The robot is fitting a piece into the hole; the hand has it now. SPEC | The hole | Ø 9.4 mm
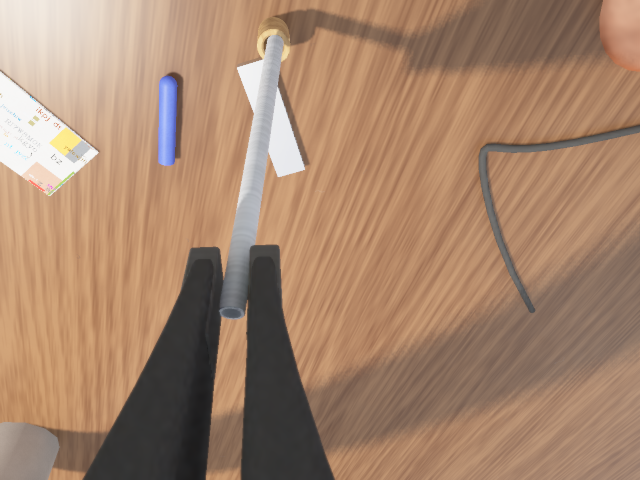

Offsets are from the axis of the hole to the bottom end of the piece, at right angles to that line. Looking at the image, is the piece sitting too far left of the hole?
No

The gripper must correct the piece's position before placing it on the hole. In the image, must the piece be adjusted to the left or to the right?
To the left

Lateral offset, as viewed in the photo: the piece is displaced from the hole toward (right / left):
Right

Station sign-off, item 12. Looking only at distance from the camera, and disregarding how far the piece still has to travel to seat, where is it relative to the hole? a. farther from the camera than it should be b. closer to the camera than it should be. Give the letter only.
b

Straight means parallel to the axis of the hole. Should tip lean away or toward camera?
away

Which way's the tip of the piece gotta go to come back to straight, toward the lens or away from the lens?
Away

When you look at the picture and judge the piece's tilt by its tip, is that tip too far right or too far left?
The tip is too far right.
